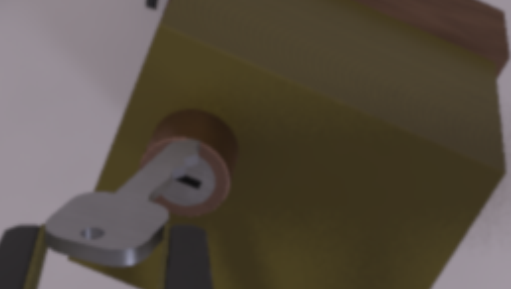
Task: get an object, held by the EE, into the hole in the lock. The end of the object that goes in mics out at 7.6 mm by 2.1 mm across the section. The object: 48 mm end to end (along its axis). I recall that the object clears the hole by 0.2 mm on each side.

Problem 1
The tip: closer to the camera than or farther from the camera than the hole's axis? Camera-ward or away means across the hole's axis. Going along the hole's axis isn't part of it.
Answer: closer
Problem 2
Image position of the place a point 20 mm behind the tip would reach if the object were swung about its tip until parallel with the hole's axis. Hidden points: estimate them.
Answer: (175, 198)
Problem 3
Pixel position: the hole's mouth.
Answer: (183, 178)
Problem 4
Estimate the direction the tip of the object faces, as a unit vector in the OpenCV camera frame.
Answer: [0.35, -0.40, 0.85]
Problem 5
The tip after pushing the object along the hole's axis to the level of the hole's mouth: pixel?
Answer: (202, 126)
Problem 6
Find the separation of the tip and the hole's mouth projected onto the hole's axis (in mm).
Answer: 8
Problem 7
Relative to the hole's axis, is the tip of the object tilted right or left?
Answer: right
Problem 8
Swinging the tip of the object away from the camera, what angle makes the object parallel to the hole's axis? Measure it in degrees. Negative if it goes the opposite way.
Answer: -2
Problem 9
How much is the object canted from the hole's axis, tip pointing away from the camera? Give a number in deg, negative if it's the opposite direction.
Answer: 2
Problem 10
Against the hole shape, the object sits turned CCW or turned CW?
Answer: CCW
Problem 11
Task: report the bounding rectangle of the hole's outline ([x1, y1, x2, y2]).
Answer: [164, 167, 202, 190]
